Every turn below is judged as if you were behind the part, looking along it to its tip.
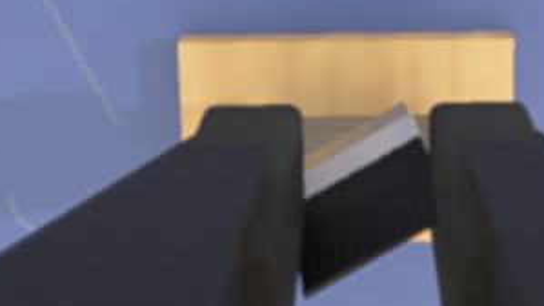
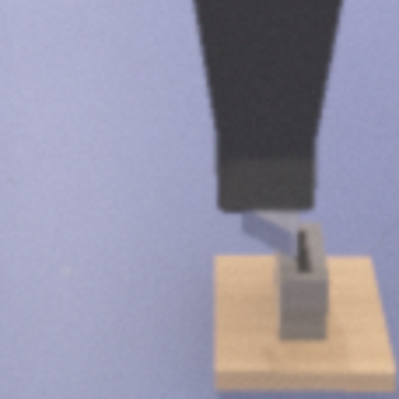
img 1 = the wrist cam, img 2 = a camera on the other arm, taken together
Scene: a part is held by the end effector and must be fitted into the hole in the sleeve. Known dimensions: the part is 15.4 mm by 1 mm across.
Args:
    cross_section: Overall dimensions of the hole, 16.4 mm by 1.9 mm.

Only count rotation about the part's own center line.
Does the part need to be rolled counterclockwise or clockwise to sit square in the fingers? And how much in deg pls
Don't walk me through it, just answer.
Clockwise, 28°
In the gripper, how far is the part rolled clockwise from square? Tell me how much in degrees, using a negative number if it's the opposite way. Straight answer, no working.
-28
